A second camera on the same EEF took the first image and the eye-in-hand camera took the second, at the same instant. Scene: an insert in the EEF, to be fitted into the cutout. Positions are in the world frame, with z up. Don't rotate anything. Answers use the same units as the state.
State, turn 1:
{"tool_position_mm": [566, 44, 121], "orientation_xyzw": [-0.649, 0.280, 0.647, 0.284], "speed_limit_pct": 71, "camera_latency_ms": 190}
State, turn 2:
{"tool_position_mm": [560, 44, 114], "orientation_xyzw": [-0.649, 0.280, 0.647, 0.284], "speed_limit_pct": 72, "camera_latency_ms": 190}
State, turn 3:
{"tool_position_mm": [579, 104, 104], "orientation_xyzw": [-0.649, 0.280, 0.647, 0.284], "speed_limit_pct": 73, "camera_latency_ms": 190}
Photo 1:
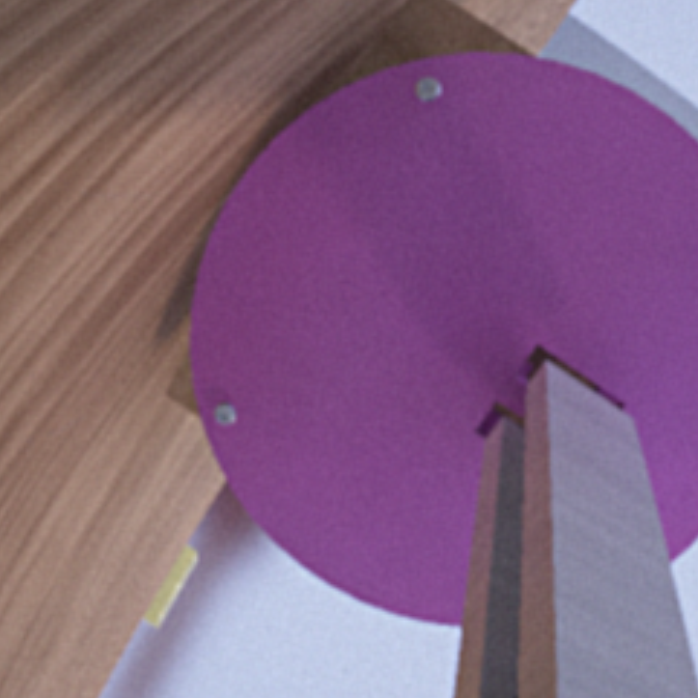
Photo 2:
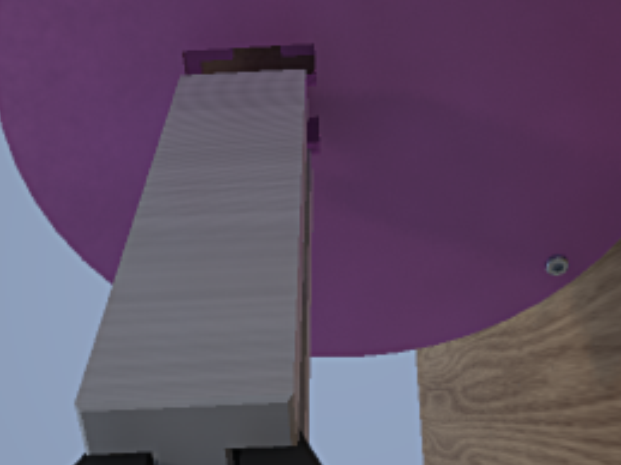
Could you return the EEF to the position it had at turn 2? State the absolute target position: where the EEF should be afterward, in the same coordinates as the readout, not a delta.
[560, 44, 114]
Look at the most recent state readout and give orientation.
[-0.649, 0.280, 0.647, 0.284]
